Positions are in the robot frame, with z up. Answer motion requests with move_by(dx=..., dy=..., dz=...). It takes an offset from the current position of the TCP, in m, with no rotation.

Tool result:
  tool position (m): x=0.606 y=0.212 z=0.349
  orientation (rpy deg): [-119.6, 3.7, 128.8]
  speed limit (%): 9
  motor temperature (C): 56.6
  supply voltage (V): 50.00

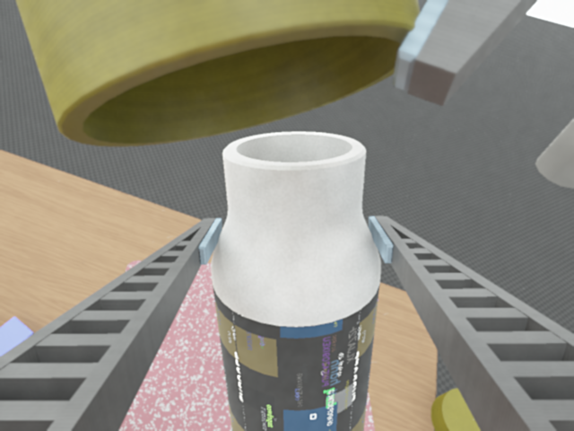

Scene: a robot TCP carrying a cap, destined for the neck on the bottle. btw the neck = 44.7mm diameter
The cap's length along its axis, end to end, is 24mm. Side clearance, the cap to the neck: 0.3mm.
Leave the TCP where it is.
move_by(dx=0.000, dy=0.000, dz=0.000)
